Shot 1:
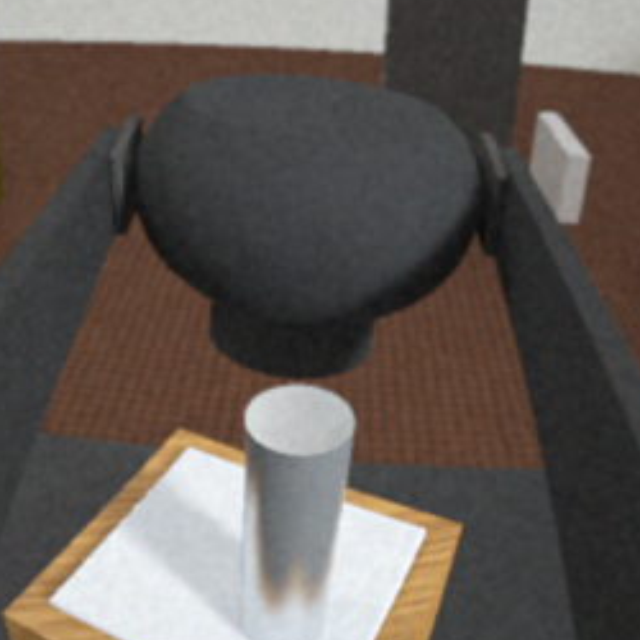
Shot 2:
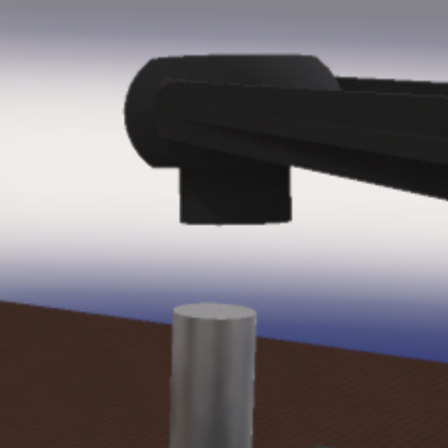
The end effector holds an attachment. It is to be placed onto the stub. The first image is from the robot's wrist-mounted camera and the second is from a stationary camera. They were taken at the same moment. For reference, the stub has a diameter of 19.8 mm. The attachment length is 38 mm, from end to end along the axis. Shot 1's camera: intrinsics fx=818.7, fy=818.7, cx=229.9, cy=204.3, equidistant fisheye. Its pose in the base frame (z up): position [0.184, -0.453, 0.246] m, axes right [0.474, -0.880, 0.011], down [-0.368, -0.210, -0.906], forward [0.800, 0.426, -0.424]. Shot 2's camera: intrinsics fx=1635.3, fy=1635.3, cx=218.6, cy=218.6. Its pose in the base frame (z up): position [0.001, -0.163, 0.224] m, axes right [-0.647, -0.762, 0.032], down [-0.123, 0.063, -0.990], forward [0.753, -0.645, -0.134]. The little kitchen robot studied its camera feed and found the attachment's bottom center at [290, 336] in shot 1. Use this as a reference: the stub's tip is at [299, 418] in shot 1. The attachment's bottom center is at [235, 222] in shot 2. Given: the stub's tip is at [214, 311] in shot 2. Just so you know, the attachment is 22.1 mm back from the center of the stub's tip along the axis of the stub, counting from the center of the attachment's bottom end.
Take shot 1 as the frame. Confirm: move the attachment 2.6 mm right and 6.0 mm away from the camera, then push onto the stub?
Not yet. Swing the attachment's back end 3° left and 5° toward the camera, pivoting on its bottom. Then make that move, and slide it straight on.
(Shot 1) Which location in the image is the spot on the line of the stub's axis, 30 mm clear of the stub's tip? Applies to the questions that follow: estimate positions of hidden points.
[310, 275]
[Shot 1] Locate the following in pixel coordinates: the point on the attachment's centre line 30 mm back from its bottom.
[311, 156]
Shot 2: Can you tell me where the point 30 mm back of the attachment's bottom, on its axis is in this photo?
[233, 92]
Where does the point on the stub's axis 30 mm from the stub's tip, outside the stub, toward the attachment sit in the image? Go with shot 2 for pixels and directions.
[218, 185]
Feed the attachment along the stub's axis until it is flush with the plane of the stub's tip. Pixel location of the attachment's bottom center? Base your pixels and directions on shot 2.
[232, 315]
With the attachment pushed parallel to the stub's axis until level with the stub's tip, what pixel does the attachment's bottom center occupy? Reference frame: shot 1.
[283, 439]
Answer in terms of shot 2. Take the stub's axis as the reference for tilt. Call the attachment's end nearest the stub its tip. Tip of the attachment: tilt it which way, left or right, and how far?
3° to the left
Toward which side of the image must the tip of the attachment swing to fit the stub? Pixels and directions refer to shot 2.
Left
